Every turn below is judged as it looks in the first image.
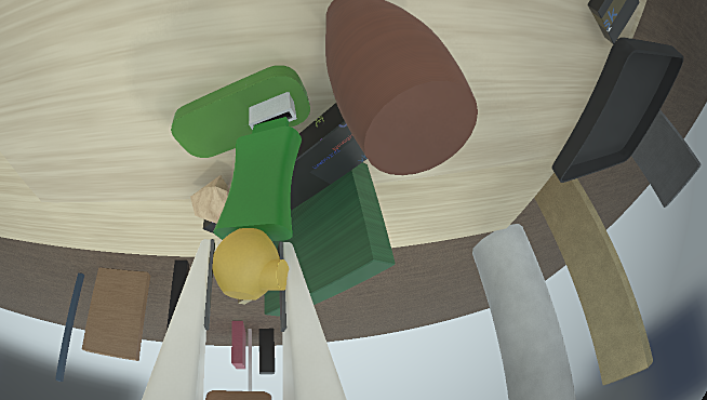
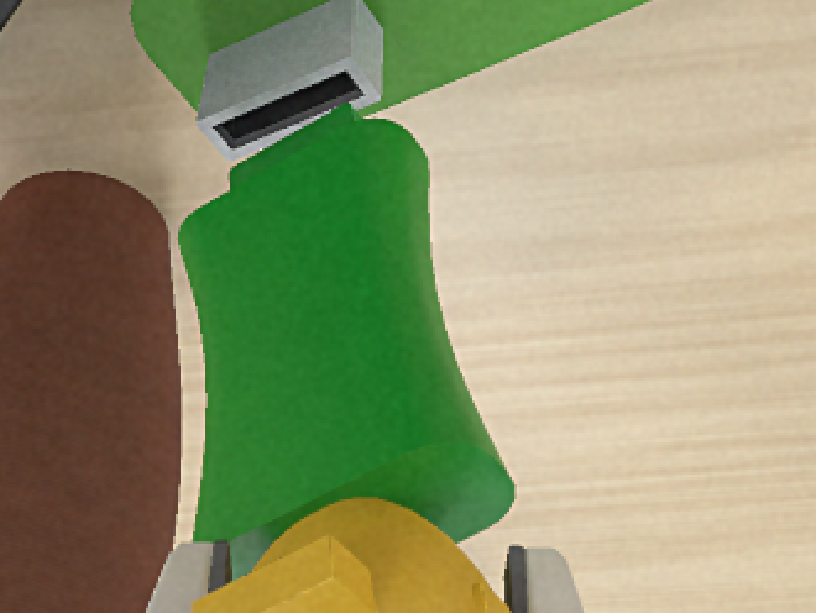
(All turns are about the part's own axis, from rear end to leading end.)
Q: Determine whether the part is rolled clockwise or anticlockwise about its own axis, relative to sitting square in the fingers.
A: Anticlockwise
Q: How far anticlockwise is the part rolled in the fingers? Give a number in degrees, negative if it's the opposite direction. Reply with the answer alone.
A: 32
